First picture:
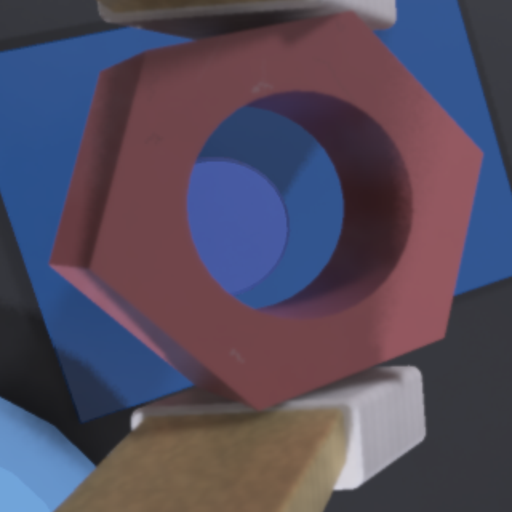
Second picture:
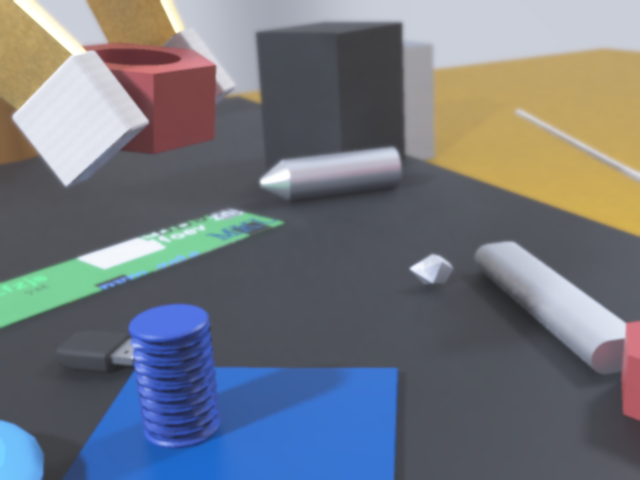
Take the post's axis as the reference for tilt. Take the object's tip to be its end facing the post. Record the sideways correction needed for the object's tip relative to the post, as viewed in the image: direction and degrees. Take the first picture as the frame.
Right, 8.3°
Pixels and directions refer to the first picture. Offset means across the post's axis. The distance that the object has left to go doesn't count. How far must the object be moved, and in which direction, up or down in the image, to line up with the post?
2.3 mm down
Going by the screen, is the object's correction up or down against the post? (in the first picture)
The correction is down on the screen.
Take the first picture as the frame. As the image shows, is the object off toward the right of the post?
No
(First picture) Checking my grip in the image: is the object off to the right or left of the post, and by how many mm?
Left, 5.0 mm
